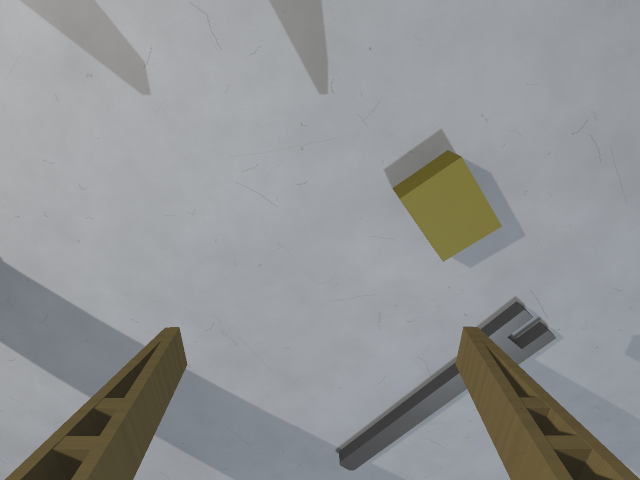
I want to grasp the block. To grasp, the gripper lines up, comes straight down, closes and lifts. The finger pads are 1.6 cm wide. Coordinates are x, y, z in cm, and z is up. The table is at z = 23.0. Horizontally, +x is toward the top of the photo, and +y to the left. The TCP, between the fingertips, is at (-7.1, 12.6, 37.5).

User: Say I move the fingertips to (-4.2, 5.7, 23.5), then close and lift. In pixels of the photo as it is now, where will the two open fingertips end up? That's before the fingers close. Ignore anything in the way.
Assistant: (354, 170) and (491, 170)

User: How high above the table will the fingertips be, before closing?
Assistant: 0.5 cm

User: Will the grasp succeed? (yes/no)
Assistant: no

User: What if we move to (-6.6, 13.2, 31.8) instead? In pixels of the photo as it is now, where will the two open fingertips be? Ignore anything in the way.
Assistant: (211, 257) and (404, 257)

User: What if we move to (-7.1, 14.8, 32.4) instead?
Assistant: (175, 272) and (372, 272)
